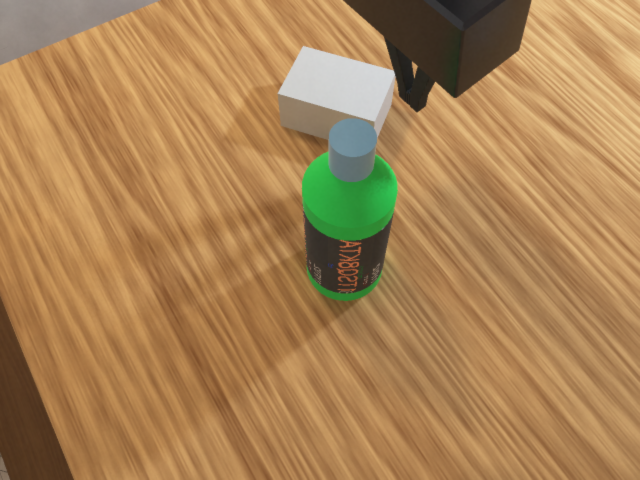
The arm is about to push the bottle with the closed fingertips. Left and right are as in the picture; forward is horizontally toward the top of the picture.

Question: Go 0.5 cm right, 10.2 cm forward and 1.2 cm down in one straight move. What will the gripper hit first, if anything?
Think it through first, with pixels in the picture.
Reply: Path of the gripper's tip: [412, 100] to [407, 21]
Height above the table: 8.2 cm to 7.1 cm
Nothing is in the way.
Answer: Nothing
